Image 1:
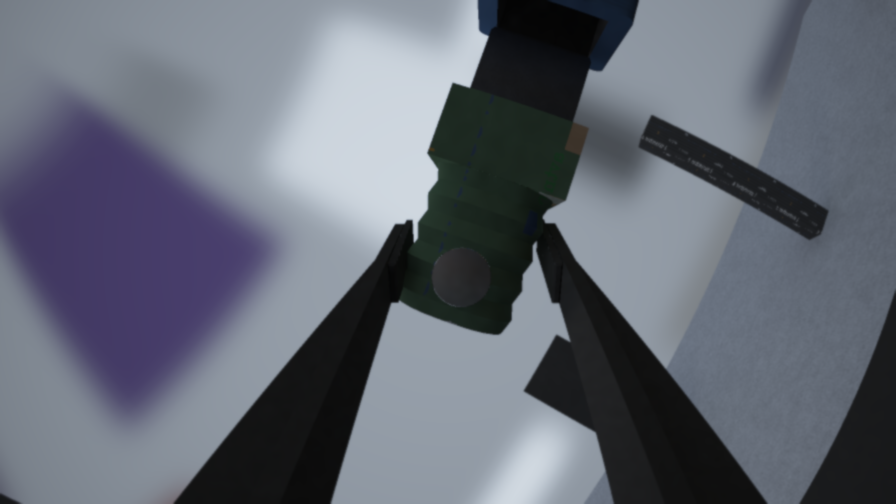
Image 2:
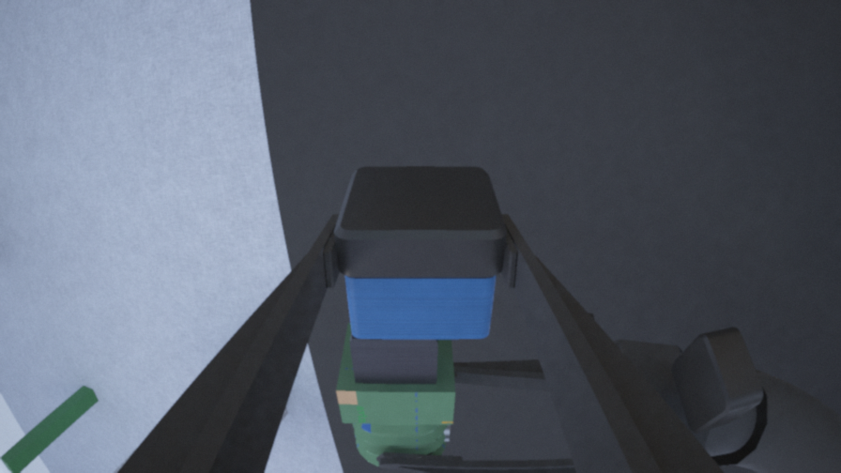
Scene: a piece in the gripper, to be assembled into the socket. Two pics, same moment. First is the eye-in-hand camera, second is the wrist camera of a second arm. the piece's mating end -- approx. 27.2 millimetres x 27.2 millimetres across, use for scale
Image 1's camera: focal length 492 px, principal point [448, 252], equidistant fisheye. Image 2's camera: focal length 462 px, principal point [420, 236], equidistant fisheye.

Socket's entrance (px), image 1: [547, 25]
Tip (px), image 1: [537, 58]
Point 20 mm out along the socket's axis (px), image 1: [526, 89]
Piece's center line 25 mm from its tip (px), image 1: [511, 138]
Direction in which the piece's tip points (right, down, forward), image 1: [0.33, -0.94, -0.05]
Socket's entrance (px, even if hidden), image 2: [420, 295]
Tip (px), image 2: [395, 312]
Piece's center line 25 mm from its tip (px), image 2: [397, 364]
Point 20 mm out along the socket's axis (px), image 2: [420, 340]
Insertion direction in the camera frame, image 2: [0.00, -0.85, -0.52]
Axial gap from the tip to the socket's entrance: 7 mm
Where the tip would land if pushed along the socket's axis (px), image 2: [394, 295]
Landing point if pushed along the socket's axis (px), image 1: [544, 37]
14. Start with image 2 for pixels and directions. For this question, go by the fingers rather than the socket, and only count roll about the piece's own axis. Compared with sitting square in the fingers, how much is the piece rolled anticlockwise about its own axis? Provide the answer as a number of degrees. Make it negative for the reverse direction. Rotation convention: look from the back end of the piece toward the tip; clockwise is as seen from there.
1
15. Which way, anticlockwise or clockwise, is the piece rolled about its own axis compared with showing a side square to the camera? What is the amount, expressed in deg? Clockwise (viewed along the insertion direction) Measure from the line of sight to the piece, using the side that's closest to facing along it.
Anticlockwise, 4 deg
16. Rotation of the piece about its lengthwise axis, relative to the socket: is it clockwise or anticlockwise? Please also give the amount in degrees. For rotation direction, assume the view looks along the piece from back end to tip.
0 deg
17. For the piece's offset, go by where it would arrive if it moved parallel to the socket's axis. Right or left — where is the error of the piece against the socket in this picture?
Left
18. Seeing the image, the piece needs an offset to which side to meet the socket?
The right
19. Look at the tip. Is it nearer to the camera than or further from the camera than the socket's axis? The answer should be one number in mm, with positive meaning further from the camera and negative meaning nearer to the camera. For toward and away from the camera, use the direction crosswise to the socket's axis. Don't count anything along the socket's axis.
1
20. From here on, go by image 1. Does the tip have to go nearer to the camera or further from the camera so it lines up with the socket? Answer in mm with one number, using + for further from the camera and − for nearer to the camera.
-8
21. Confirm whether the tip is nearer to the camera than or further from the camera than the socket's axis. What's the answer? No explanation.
Further
